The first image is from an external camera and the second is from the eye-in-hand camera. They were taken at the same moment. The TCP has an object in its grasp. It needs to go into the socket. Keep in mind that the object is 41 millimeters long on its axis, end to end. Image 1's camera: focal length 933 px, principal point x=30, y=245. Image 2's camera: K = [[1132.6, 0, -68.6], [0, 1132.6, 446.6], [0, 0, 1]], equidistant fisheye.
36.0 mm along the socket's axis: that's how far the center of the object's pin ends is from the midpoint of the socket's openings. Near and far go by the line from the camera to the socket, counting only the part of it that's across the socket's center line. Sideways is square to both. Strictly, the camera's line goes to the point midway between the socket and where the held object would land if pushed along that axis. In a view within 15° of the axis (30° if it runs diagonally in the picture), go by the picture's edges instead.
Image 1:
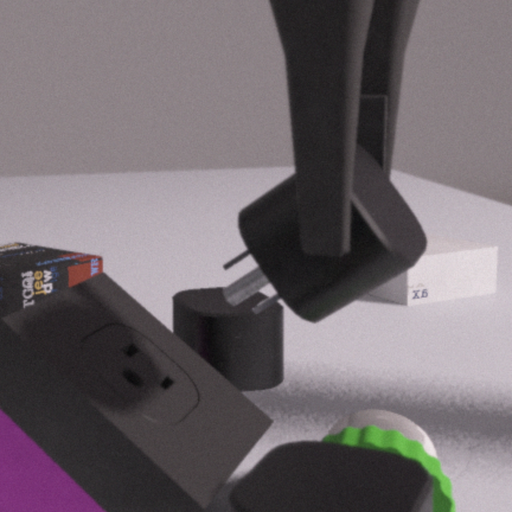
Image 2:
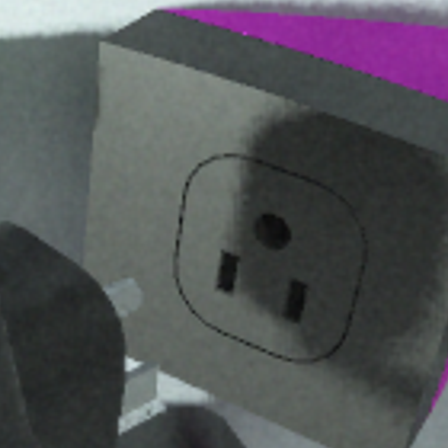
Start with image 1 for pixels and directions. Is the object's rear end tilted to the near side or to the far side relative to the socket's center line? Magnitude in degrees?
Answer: Near side, 3°
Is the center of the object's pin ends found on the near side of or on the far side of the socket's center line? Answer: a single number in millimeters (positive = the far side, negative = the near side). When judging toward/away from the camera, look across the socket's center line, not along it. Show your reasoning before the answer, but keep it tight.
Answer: Image 1: tip at x=235, y=292, socket at x=141, y=371
Image 2: tip at x=128, y=326, socket at x=265, y=261
Let g be the gap along the axis, d the offset away from image 1's camera, and s the offset to the right in image 1
s ≈ 5.8 mm
In image 1 it looks 29.1 mm out along the axis: 0.89 g + 0.47 d - 0.01 s = 29.1
In image 2 it looks -8.0 mm across the axis (right is positive): 0.53 d - 0.85 s = -8.0
Solving: g = 35.8 mm, d = -5.8 mm
=> -5.8
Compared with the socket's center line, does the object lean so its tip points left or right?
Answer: Left
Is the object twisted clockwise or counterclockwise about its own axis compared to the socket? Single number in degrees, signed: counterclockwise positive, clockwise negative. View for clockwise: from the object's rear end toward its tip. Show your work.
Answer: Across its tip, its midline runs from x=218, y=267 to x=252, y=317
Matched to the socket, that would run from x=218, y=267 to x=252, y=317
So it's rolled about 0°
=> 0
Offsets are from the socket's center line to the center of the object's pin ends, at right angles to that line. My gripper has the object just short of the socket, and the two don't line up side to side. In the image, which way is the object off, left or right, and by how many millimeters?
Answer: Right, 5.8 mm
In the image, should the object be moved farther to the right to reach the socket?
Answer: No
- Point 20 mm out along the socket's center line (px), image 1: x=184, y=317
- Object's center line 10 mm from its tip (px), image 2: x=75, y=351
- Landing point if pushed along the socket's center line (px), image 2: x=236, y=221
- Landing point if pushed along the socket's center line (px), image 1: x=152, y=393
